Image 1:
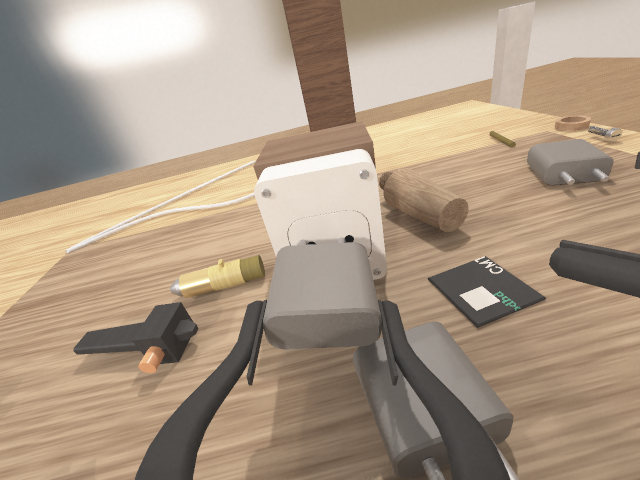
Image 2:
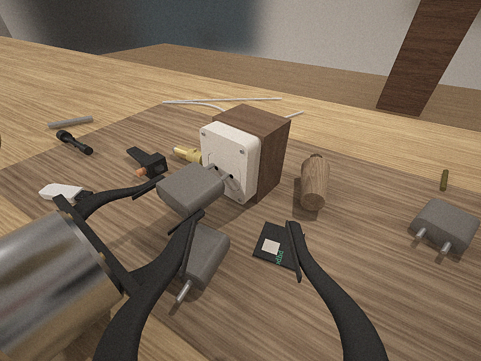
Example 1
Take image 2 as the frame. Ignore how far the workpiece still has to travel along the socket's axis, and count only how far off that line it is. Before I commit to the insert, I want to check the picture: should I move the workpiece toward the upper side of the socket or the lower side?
Move it toward the lower side in the picture.
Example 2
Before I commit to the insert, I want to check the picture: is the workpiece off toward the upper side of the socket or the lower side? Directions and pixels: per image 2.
It's off toward the upper side in the picture.
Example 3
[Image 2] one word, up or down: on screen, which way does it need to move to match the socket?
down
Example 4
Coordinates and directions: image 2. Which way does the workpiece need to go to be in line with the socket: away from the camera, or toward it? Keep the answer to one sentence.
It needs to go toward the camera.
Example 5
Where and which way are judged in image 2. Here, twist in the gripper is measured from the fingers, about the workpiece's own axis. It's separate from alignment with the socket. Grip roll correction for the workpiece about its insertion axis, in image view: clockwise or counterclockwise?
clockwise
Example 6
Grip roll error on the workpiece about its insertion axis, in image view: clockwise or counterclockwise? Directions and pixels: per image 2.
counterclockwise
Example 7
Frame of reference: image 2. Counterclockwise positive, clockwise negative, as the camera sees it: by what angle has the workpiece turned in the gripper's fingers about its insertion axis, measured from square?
3°
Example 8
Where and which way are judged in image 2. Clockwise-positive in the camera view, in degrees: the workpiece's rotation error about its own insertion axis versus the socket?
8°
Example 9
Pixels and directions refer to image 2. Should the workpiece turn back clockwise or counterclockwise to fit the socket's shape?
counterclockwise
